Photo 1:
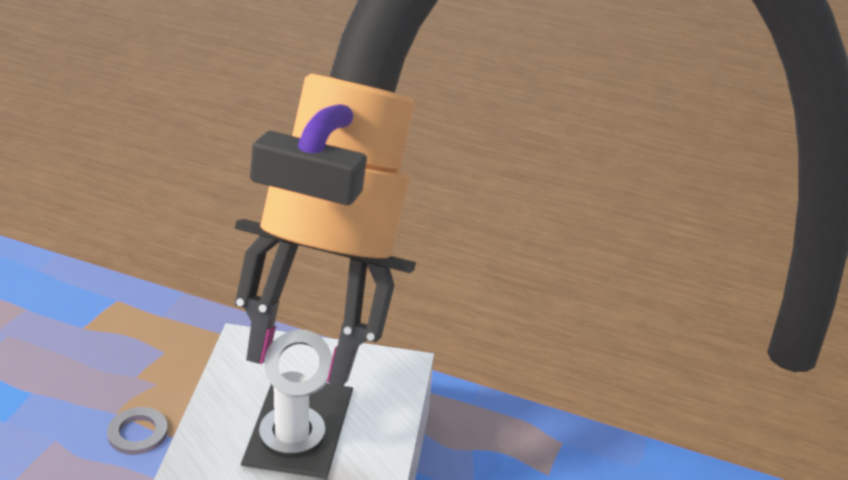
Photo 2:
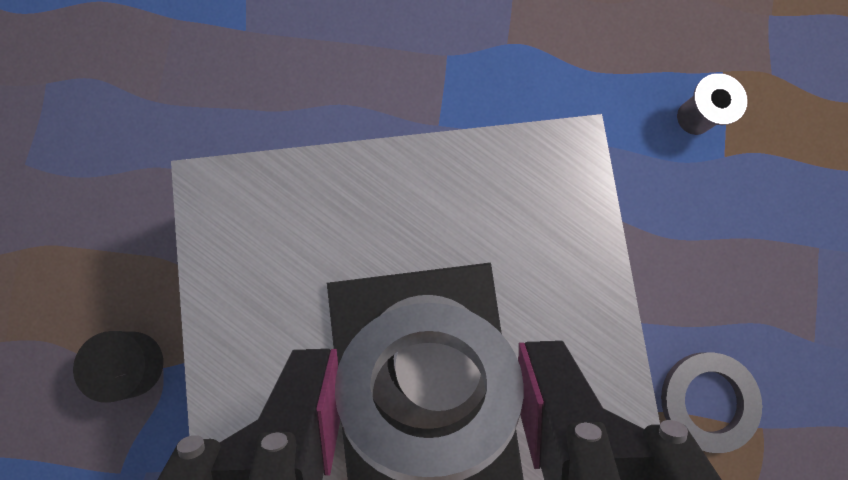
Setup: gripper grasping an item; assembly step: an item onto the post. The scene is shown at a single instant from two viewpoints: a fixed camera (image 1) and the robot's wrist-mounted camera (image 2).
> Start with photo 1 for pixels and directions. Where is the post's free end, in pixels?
x=291, y=383

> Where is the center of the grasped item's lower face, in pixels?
x=299, y=364

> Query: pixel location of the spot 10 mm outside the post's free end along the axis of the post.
x=291, y=371

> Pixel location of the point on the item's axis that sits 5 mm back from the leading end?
x=298, y=362

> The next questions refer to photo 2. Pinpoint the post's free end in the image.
x=438, y=366

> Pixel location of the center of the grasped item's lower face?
x=429, y=392

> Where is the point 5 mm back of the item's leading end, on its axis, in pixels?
x=428, y=382

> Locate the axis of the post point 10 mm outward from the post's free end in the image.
x=442, y=368

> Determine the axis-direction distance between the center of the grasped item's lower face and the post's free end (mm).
12.6

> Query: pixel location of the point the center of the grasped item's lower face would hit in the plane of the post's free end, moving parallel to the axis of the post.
x=425, y=387

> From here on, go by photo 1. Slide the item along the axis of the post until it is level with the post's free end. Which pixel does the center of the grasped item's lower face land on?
x=299, y=378

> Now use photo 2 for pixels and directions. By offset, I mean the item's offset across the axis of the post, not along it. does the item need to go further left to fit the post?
no

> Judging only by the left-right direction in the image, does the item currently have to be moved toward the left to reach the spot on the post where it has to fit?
No

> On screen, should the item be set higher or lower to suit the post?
higher

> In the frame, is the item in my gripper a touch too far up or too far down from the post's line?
down

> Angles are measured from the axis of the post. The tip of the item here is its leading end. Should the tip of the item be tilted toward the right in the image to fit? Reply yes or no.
no

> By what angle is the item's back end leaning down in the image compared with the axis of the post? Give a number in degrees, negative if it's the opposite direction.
-31
